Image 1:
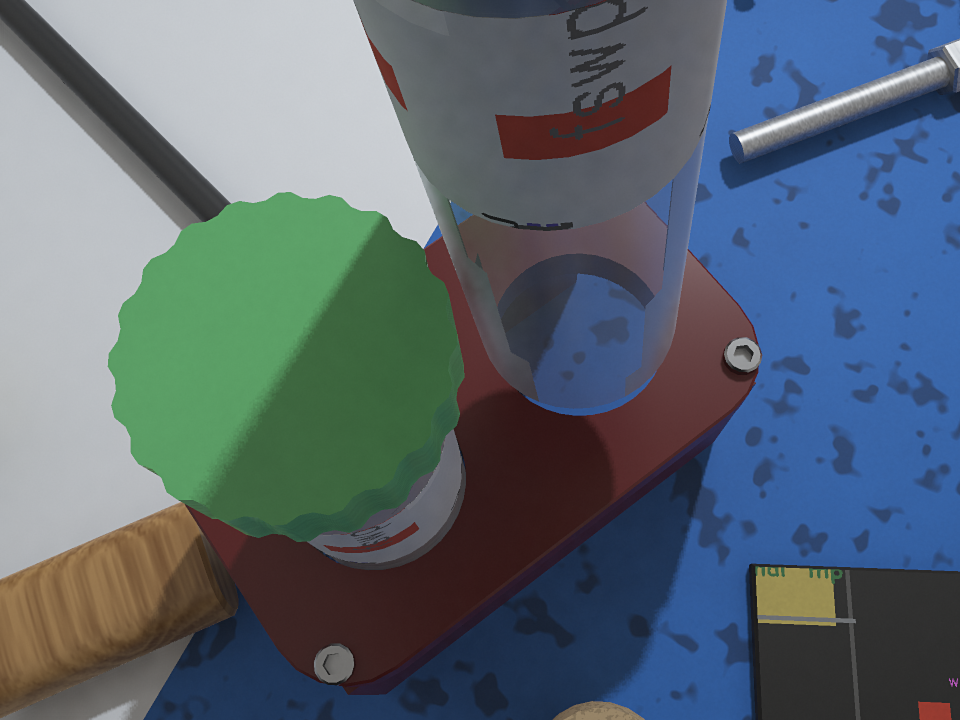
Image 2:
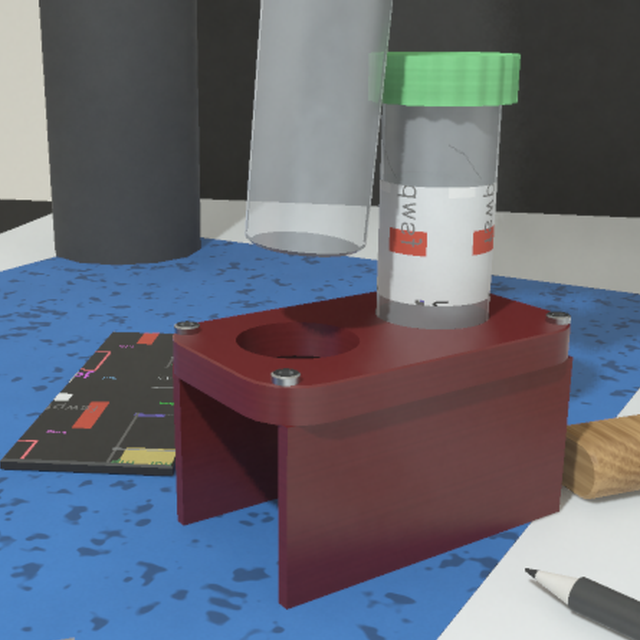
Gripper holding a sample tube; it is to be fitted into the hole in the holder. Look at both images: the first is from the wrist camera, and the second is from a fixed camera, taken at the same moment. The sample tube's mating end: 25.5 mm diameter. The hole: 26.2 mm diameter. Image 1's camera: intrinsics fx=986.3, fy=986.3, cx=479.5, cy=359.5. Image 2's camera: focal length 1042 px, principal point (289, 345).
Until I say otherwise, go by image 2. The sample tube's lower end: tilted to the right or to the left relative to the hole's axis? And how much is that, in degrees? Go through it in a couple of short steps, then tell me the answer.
Lower end at (305, 243)
30 mm back along its center line: (318, 97)
If it were straight, that would be at (306, 96)
The difference has a component of 11.9 px to the right
At about 4.98 px/mm, that's 11.9 / 4.98 = 2.4 mm
Its tail end leans asin(2.4 / 30) = 5° that way, so its lower end points to the left
So: 5° left
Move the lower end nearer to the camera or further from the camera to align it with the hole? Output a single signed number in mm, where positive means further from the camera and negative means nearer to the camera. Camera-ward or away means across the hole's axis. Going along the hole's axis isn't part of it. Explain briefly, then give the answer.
Image 2: lower end at (305, 243), hole at (297, 339)
Image 1: lower end at (576, 317), hole at (578, 332)
Let g be the gap along the axis, d the offset away from image 2's camera, and s the offset to the right in image 2
s ≈ 1.4 mm
In image 2 it looks 20.1 mm out along the axis: 0.96 g + 0.29 d = 20.1
In image 1 it looks 1.9 mm out along the axis: 0.35 g - 0.92 d - 0.17 s = 1.9
Solving: g = 19.4 mm, d = 5.1 mm
So: -5.1
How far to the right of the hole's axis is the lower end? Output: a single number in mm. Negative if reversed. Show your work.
Lower end at (305, 243), hole at (297, 339)
Gap along the axis ≈ 19.5 mm
Pushed straight in, it lands at (304, 332)
Its miss has a component of 6.5 px to the right
Scale that way ≈ 4.7 px/mm
Offset = 6.5 / 4.7 = 1.4 mm
So: 1.4
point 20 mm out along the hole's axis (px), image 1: (585, 279)
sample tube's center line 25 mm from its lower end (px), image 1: (567, 232)
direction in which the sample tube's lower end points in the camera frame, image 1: [0.13, 0.32, 0.94]
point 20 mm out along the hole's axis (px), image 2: (298, 246)
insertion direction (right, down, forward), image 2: [0.00, 0.95, 0.30]
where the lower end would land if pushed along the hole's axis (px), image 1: (571, 364)
